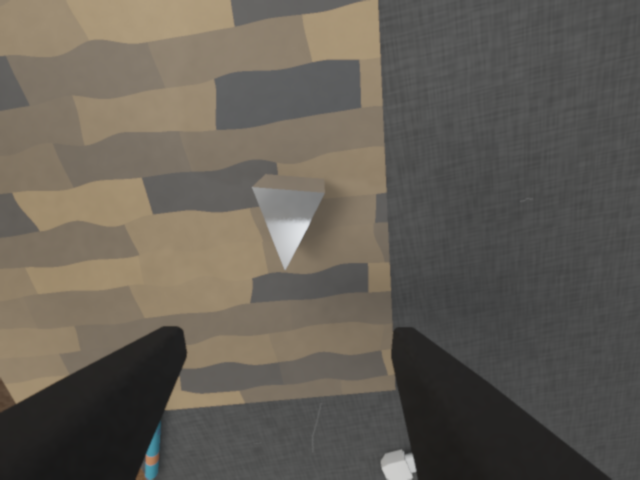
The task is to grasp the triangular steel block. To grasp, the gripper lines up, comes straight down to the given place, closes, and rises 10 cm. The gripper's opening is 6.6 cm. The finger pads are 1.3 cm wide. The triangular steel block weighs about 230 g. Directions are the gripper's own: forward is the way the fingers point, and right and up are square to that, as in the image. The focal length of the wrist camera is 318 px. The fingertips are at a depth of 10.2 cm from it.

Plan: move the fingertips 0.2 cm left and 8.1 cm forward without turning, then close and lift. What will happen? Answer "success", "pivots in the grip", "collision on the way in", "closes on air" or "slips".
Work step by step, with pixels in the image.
Open fingertips: (239, 247) and (357, 247)
Their height above the table: 2.4 cm
Way in: clear.
The fingers overlap it by 1.5 cm from their tips.
Width at the pads: 1.1 cm
Once gripped, the pads press on it about 25° from head-on.
Weight: about 230 g
Center of mass: (290, 208), 2.1 cm horizontally from the middle of where it's gripped
The pads can hold that.
Answer: success

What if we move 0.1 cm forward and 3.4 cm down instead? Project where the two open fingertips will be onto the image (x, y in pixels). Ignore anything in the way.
(200, 419) and (383, 420)

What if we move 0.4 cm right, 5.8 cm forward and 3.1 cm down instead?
(245, 319) and (371, 319)

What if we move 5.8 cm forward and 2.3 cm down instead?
(236, 305) and (364, 305)
